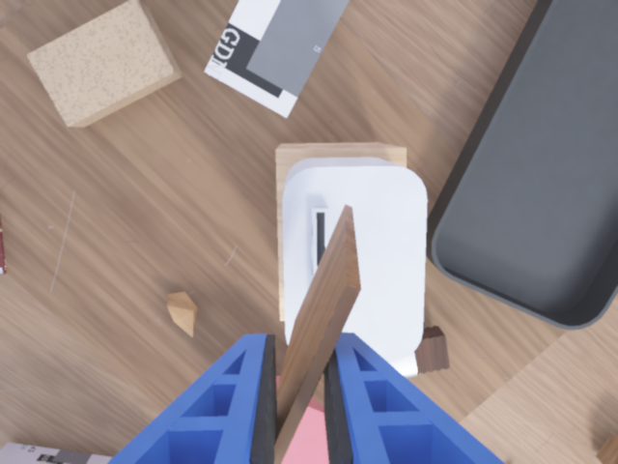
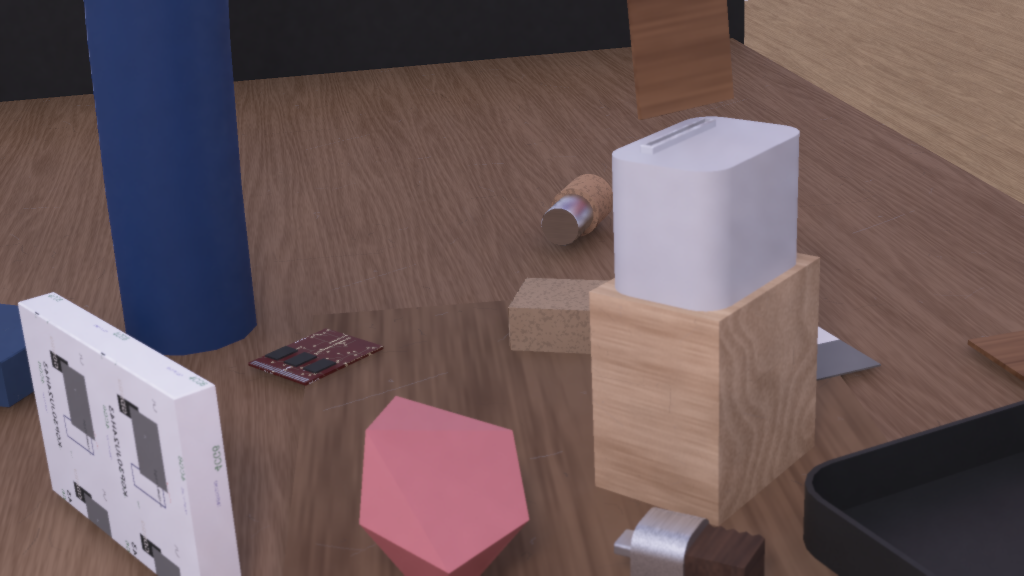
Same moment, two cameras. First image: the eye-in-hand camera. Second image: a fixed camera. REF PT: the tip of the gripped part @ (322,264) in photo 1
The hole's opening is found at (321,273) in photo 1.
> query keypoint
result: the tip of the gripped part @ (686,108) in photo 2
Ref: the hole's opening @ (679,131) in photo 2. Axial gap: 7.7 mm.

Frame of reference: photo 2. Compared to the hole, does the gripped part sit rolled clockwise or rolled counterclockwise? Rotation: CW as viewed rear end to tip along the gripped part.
Clockwise
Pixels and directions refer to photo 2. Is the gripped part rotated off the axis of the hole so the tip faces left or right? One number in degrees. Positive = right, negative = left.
4
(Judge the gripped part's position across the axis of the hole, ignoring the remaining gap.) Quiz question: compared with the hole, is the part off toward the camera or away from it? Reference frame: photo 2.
Away from it
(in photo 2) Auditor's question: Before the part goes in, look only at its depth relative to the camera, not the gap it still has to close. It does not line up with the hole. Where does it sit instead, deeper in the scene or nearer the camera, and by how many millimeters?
Deeper in the scene, 4.4 mm
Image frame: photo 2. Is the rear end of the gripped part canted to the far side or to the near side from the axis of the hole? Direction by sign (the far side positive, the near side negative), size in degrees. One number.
3
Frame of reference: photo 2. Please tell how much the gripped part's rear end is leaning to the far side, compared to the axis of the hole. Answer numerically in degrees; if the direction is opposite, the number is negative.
3
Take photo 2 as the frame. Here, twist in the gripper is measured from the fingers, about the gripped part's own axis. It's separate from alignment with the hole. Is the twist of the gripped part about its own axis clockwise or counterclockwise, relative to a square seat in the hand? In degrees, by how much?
23 deg clockwise
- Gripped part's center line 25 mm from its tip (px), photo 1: (319,287)
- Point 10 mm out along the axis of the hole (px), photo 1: (322,282)
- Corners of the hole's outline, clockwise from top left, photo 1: (316,212), (324,212), (325,332), (317,332)
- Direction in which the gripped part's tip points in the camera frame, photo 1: [0.07, -0.20, 0.98]
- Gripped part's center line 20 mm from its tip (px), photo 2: (682,57)
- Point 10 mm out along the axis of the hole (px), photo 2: (678,106)
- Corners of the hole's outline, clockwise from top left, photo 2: (644,144), (705,118), (711,119), (651,145)
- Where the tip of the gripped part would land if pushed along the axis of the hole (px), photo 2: (686,128)
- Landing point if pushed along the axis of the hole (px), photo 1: (321,258)
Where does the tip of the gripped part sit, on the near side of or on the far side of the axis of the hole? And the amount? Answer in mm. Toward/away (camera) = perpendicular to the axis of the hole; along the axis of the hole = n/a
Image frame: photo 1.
5.2 mm to the near side
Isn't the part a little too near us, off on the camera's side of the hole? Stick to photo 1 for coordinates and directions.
Yes
